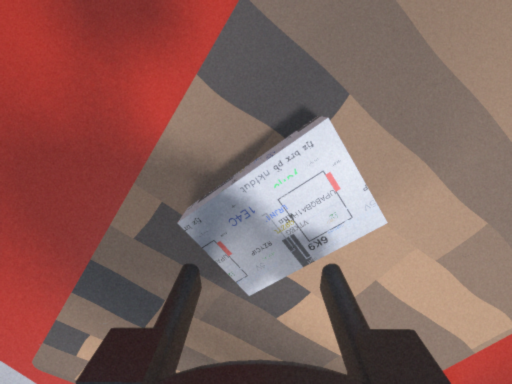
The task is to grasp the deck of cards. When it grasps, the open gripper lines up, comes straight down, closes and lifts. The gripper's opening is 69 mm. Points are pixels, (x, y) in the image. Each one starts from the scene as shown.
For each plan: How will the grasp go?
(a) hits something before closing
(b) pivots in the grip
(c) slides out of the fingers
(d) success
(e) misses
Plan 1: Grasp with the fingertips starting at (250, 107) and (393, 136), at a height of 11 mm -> c
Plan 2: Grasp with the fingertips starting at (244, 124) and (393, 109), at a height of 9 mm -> c
